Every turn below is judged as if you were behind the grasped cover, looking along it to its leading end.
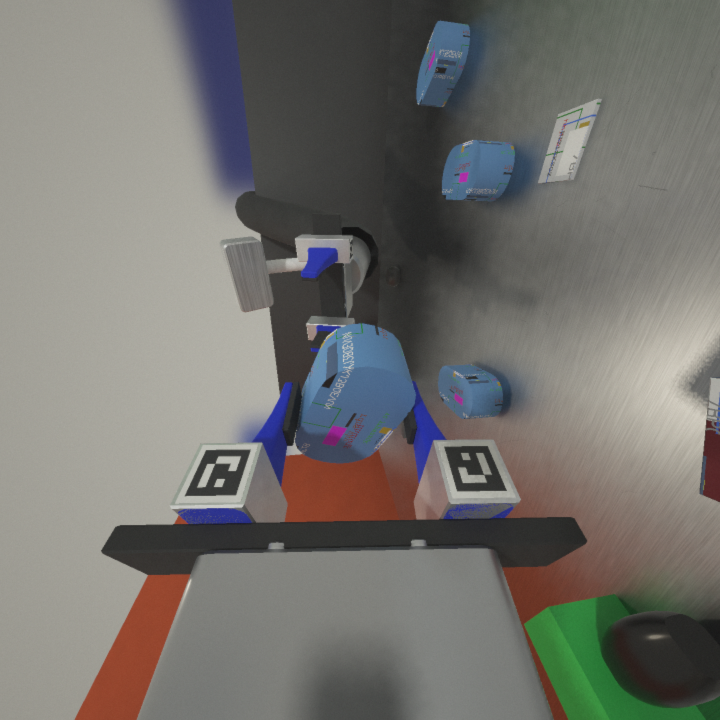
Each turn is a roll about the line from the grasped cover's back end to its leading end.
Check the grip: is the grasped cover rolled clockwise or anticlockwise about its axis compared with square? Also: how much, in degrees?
Clockwise, 24°
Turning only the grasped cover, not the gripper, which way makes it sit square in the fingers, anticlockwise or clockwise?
Anticlockwise
